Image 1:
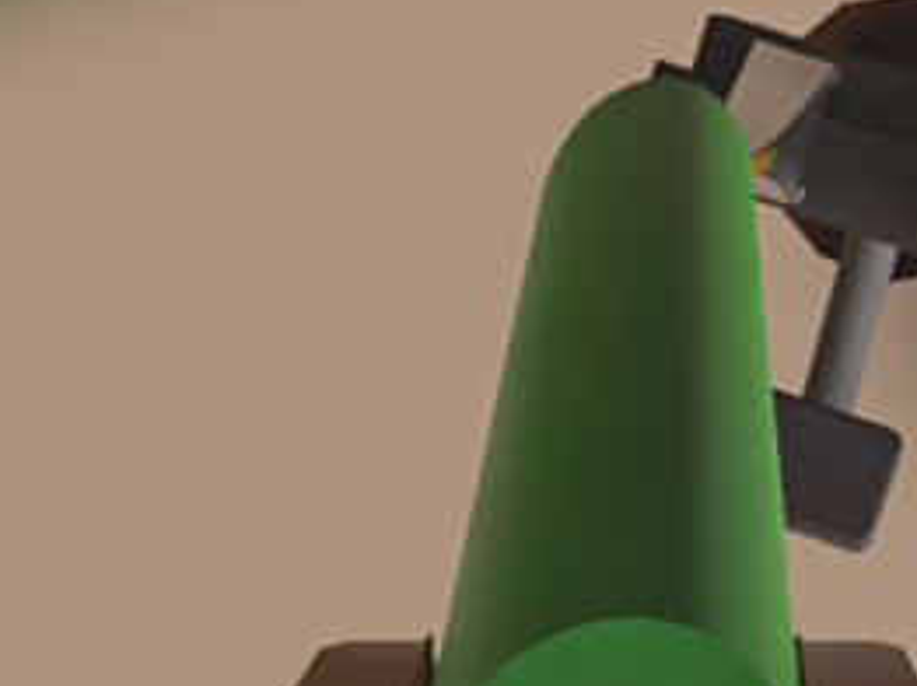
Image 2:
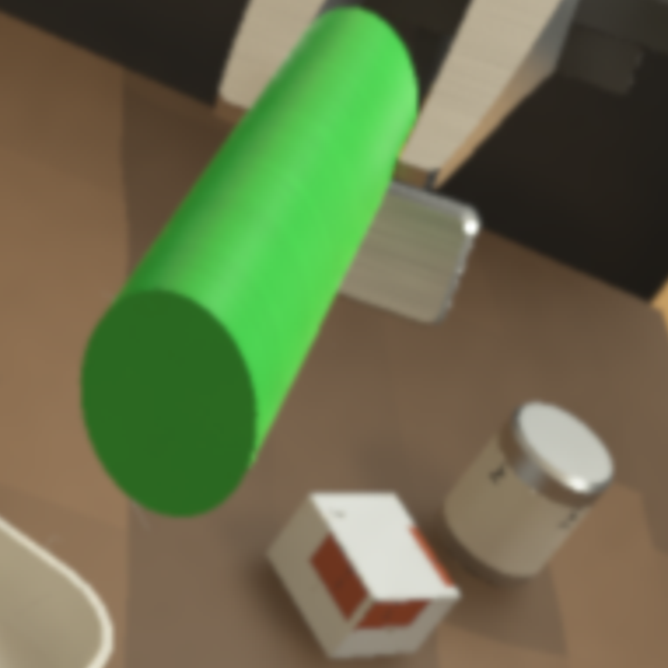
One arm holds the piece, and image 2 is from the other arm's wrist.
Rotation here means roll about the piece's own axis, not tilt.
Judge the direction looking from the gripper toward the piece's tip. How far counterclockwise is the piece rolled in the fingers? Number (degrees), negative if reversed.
-16.9
